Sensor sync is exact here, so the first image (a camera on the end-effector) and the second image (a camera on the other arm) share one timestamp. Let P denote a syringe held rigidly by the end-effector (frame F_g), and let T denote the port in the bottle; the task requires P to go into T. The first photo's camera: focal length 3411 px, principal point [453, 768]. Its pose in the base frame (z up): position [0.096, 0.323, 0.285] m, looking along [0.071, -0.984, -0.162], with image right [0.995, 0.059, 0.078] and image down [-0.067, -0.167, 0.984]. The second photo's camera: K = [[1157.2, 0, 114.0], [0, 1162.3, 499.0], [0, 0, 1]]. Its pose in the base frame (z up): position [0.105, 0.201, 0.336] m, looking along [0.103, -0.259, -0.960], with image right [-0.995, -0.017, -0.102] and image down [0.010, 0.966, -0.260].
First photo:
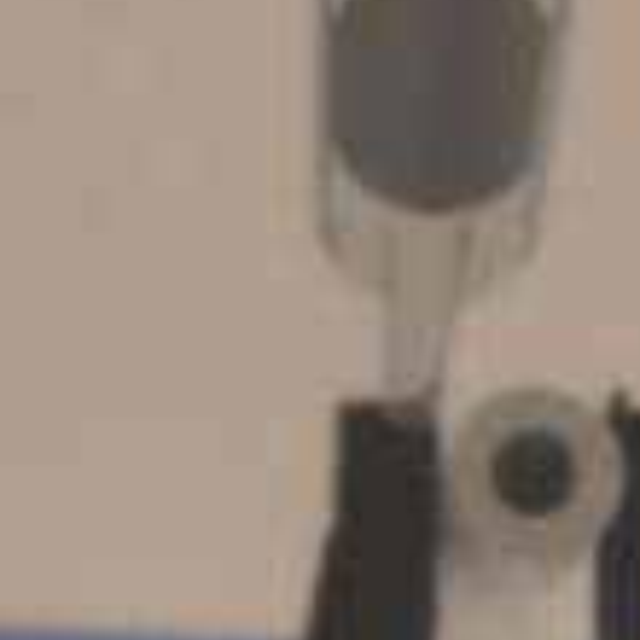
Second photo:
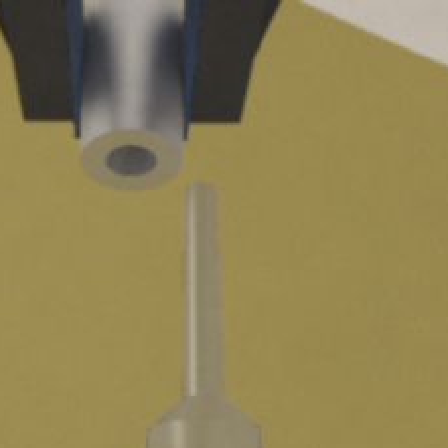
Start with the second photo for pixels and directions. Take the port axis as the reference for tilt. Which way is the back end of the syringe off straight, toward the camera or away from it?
Away from the camera, by 12°.

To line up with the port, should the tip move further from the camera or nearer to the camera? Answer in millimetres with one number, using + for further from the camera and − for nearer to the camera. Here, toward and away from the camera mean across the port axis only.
-4

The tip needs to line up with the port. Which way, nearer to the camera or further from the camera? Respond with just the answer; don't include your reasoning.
nearer

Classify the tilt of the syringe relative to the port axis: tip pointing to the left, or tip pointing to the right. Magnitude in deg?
left, 1°

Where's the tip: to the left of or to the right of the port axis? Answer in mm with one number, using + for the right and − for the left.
7

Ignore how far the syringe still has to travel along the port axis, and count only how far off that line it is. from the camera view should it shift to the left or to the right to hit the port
to the left
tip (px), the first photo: [413, 402]
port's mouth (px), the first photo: [534, 473]
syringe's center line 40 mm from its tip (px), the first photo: [441, 38]
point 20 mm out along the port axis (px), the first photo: [567, 401]
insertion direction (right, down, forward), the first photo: [-0.06, 0.09, 0.99]
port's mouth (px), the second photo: [130, 161]
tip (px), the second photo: [199, 188]
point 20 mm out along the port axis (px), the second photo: [128, 352]
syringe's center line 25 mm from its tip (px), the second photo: [203, 443]
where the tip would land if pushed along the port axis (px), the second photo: [199, 184]
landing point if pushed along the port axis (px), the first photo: [413, 404]

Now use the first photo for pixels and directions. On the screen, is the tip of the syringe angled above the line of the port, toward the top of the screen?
No

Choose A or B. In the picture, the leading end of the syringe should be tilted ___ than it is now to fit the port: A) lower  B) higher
B
